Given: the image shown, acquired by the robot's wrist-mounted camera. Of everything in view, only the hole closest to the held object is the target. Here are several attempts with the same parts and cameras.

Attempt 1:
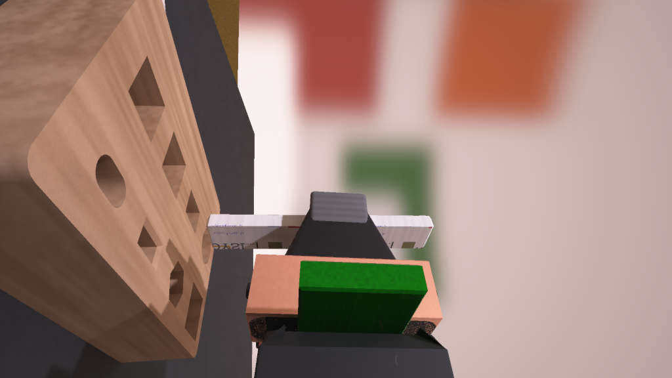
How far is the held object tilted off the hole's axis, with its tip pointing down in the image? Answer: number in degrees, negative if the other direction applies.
-1

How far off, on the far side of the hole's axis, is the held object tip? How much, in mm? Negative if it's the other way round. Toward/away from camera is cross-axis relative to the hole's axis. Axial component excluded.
3
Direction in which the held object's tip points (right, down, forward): [-0.99, -0.02, -0.11]

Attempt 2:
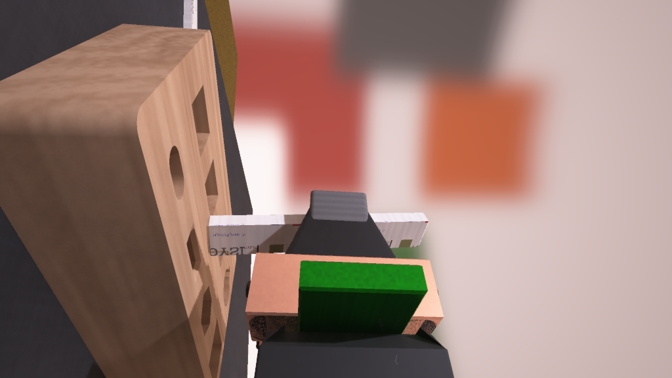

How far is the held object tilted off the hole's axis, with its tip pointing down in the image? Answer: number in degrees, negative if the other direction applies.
0

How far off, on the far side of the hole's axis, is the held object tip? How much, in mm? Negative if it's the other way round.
-4
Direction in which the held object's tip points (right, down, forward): [-0.96, -0.01, -0.27]

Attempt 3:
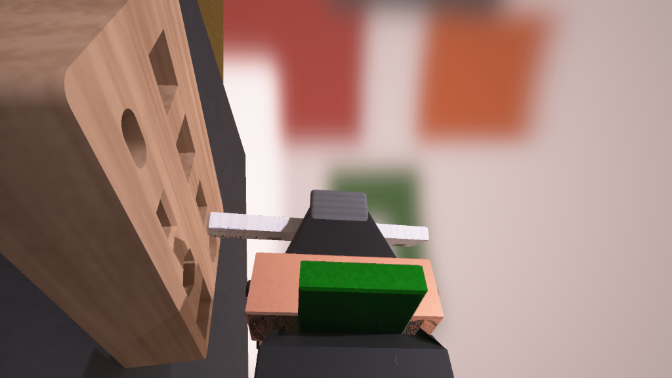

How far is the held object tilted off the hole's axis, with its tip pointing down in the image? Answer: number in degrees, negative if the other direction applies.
-7

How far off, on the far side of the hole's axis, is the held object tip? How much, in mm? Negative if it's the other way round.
1
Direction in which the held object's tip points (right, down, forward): [-0.95, -0.09, -0.29]

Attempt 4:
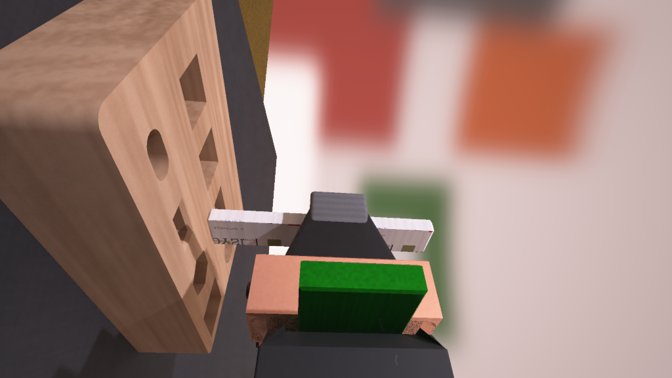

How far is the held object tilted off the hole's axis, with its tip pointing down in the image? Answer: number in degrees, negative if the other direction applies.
0

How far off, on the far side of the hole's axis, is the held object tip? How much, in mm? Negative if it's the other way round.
0
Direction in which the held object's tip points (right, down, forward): [-1.00, -0.06, -0.08]

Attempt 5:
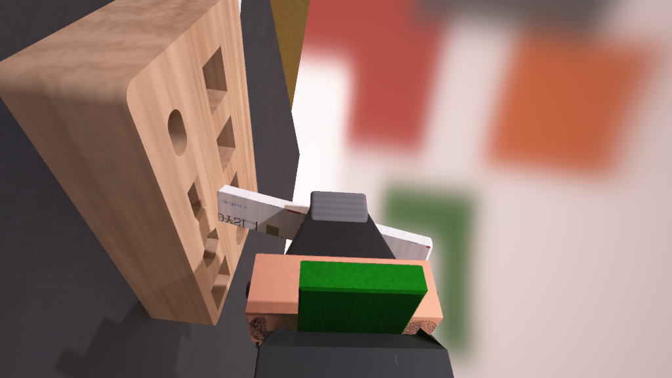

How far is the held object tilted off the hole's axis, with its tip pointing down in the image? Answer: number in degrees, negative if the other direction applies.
-7

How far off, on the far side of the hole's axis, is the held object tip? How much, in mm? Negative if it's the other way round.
-3
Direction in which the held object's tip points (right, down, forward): [-0.96, -0.24, 0.11]

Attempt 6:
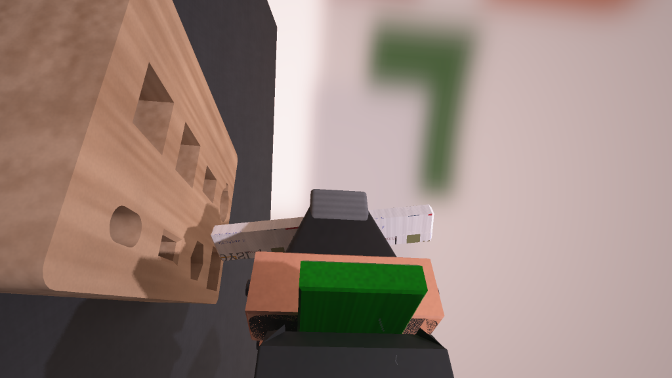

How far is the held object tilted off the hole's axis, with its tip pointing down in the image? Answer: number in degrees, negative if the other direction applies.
8

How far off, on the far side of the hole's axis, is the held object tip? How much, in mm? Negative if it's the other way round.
3
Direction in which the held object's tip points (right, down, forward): [-0.99, 0.10, 0.03]

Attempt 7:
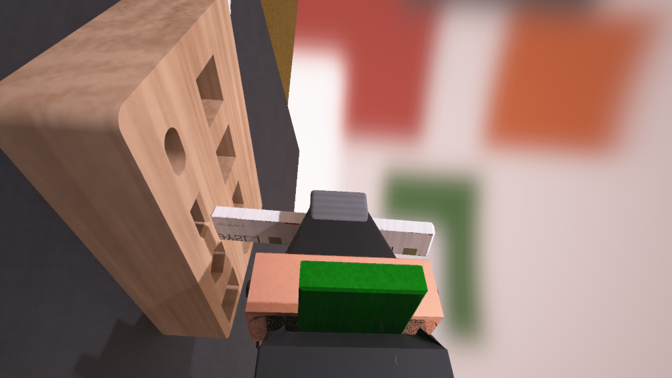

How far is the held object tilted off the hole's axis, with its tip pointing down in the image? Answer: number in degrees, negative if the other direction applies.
-1

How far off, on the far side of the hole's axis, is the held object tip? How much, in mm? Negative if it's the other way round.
0
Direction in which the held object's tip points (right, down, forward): [-1.00, -0.07, 0.07]

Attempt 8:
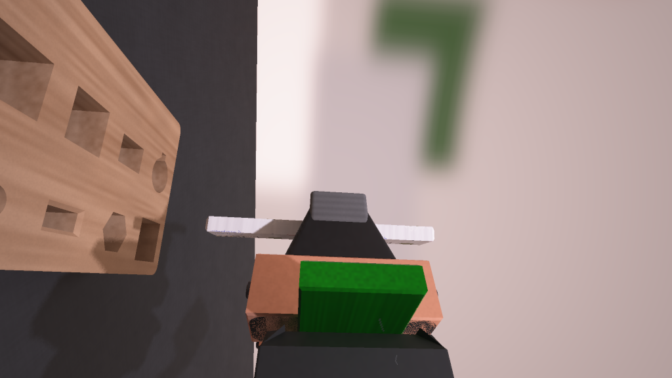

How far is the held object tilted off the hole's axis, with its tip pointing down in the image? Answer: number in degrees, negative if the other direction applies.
0

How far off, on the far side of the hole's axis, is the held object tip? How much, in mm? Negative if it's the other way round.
0
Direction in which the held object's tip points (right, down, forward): [-0.99, -0.06, -0.08]
